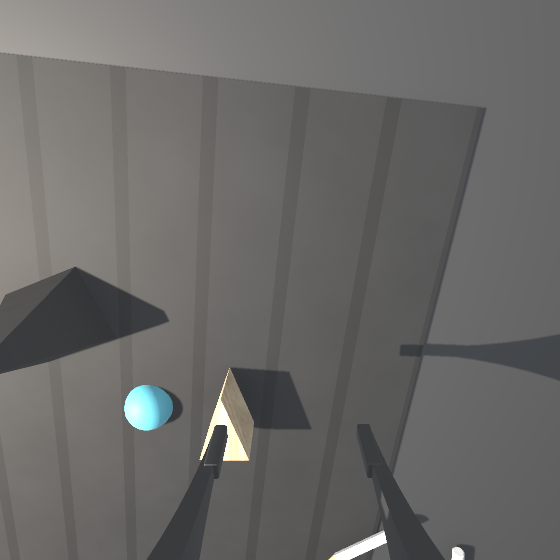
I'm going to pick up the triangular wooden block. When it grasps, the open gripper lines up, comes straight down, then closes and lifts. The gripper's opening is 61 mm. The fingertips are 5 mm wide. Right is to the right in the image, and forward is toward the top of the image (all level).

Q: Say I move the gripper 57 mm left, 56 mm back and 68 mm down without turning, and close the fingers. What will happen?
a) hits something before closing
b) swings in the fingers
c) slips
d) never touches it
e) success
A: e
